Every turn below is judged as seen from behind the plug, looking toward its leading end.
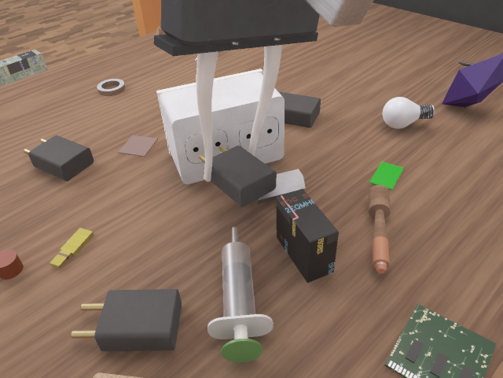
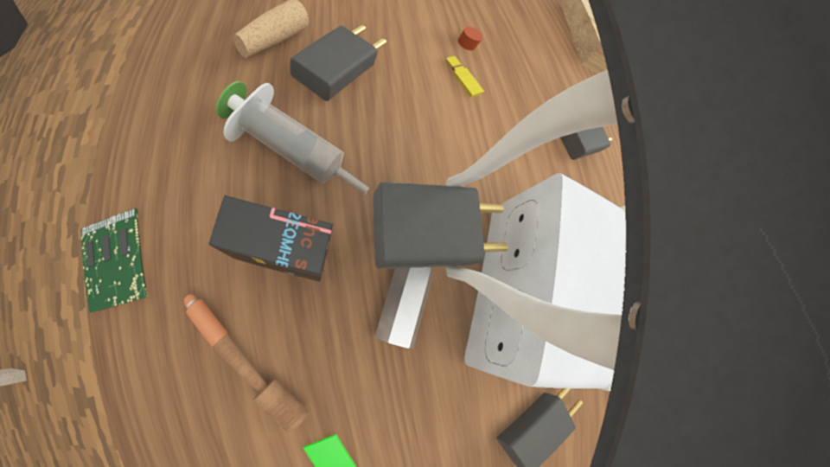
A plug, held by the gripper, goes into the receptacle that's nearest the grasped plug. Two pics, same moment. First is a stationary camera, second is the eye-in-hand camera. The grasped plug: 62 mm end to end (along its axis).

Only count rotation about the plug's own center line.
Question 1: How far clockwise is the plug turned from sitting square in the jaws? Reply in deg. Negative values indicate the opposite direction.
-11
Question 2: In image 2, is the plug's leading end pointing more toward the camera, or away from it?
away
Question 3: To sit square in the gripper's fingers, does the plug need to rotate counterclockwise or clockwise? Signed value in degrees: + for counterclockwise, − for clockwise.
-11
